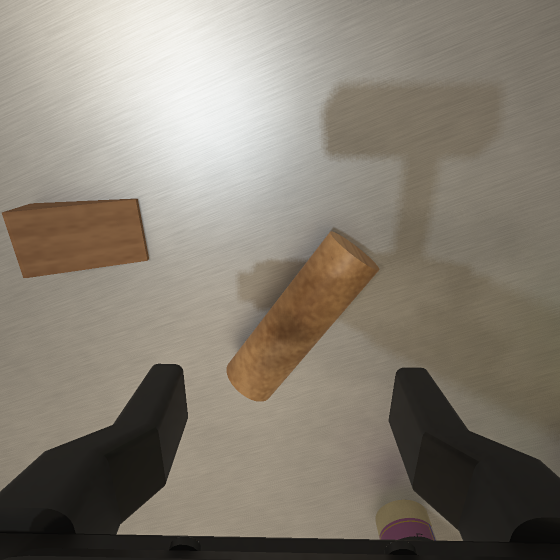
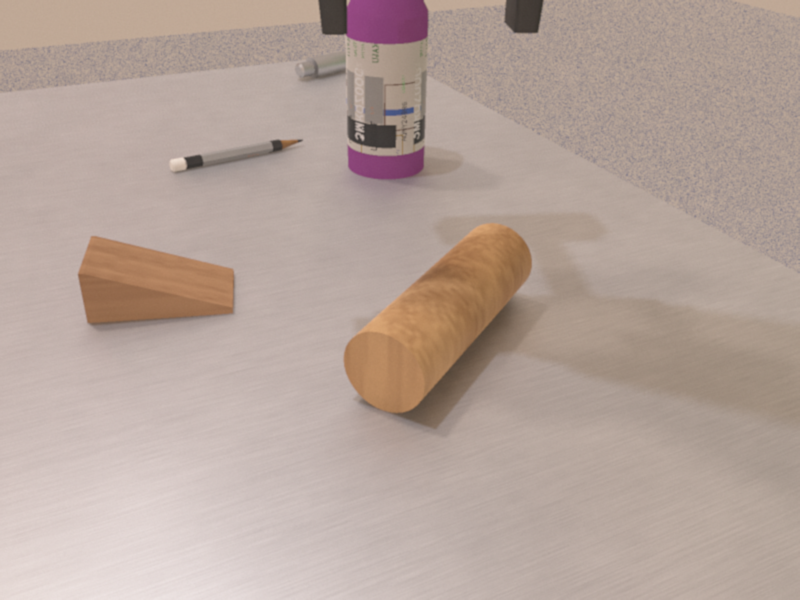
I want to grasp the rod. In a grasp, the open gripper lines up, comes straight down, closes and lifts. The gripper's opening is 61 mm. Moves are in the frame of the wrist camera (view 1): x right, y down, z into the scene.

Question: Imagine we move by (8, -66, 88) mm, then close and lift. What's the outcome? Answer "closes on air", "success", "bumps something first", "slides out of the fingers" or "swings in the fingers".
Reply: slides out of the fingers

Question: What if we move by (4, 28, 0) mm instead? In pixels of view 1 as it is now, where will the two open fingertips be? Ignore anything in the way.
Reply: (200, 487) and (406, 491)

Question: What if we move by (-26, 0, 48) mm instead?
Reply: (153, 360) and (297, 362)

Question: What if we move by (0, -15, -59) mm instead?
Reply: (80, 417) and (518, 425)

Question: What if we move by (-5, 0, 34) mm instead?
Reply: (195, 367) and (353, 370)
